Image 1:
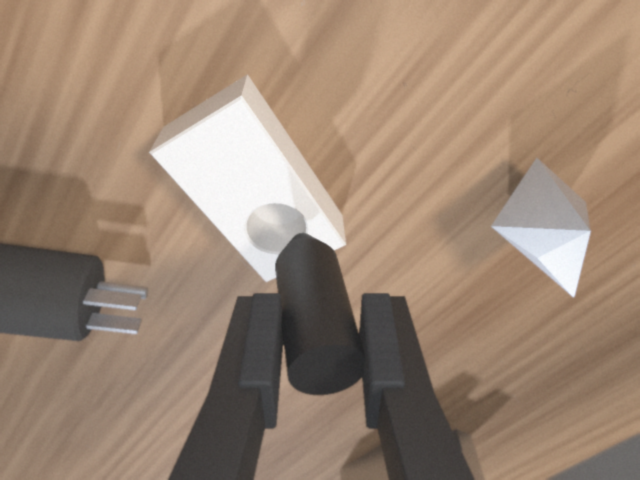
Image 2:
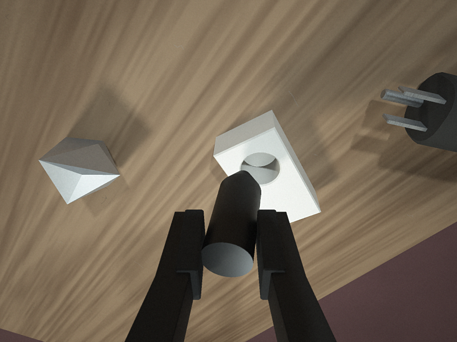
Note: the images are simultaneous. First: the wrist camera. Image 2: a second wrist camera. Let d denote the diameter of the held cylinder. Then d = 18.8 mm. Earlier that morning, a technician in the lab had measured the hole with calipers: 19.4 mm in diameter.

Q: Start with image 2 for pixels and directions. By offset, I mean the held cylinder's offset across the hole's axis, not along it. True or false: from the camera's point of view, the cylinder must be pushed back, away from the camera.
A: True
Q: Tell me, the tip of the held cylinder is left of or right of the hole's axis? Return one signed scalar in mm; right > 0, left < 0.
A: -8.2
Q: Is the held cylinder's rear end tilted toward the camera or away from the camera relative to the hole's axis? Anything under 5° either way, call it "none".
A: none
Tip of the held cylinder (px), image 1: (301, 241)
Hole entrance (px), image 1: (276, 229)
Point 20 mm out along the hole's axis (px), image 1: (273, 270)
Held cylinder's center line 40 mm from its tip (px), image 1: (321, 340)
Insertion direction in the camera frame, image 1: [-0.04, -0.61, 0.80]
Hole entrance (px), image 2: (260, 170)
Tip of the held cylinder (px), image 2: (243, 176)
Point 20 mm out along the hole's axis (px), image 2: (262, 197)
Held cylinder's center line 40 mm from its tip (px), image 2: (230, 240)
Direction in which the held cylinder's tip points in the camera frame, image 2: [0.15, -0.59, 0.79]
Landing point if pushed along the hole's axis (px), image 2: (243, 168)
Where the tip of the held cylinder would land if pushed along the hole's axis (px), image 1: (301, 230)
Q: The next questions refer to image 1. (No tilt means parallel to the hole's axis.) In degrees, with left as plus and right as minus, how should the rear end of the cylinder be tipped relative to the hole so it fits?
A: +7°
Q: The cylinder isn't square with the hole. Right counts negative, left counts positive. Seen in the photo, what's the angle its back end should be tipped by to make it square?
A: 7°
